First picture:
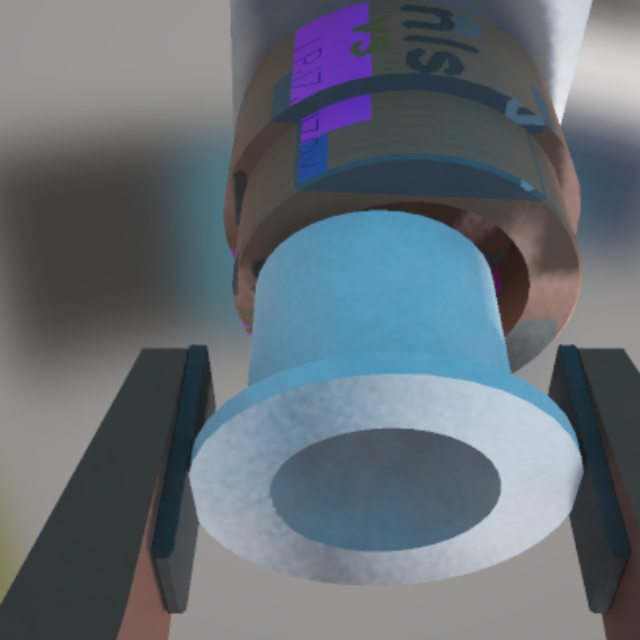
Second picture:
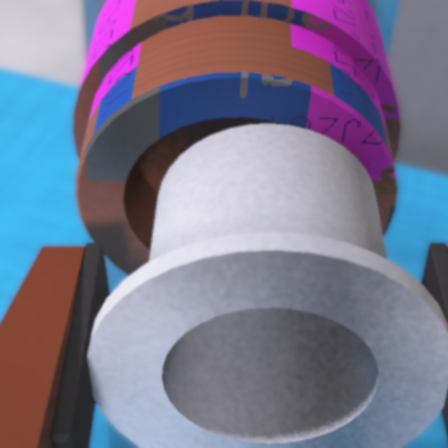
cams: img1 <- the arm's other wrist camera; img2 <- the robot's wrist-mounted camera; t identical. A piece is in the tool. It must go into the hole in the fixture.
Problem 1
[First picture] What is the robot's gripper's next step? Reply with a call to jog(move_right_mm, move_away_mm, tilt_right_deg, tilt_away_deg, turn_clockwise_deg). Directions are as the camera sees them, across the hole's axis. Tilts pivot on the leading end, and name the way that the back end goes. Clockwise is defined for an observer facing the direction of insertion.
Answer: jog(3.4, 0.5, -1, -2, 0)
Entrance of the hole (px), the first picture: (406, 295)
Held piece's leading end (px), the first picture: (374, 298)
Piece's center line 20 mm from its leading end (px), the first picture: (384, 471)
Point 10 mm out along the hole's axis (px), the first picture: (413, 371)
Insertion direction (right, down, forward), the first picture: [-0.01, -0.63, 0.78]
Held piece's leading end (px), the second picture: (266, 211)
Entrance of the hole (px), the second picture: (236, 205)
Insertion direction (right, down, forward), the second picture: [0.01, -0.60, 0.80]
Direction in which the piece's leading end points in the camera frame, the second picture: [0.02, -0.57, 0.82]
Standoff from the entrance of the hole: 0.6 mm
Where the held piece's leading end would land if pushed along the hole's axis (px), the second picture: (266, 207)
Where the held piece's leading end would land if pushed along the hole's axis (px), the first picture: (374, 293)
